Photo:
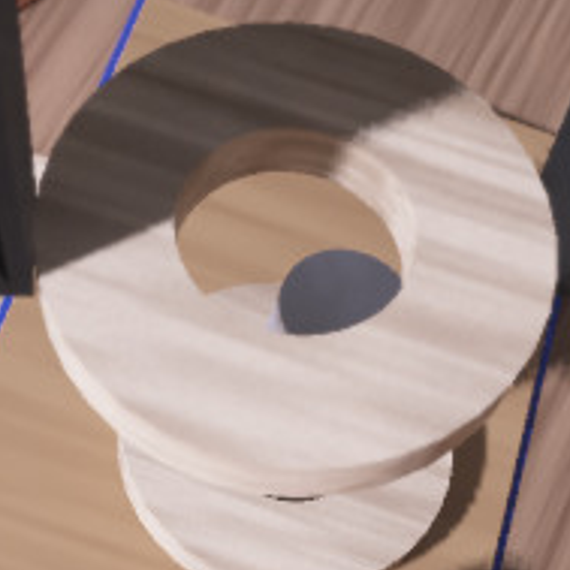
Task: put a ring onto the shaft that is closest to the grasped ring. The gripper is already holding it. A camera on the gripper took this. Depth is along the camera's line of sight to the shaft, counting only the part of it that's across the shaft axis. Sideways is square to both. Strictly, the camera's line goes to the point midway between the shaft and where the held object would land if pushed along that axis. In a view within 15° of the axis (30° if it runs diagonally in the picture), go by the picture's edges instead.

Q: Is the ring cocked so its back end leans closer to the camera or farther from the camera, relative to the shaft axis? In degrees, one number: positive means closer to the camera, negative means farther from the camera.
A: 2

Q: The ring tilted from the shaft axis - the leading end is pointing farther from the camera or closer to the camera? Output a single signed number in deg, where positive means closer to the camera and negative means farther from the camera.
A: -2

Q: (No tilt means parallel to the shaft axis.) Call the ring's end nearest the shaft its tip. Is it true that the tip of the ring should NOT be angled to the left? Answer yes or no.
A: no

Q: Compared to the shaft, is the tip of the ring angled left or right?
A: Right.

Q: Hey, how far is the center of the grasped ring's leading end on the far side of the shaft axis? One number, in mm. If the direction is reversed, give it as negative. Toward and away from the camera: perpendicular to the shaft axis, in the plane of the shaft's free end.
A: -13.4

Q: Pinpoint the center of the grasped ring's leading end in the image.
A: [287, 268]

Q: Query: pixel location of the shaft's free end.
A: [348, 309]

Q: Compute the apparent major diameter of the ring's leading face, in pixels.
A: 497 px

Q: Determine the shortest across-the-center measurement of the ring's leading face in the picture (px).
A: 424 px

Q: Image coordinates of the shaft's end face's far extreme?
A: [371, 256]

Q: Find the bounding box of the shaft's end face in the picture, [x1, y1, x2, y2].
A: [279, 249, 416, 372]

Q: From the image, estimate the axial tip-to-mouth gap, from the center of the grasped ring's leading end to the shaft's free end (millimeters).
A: 21.7 mm

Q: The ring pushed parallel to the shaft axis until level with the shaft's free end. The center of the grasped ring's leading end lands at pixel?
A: [246, 376]
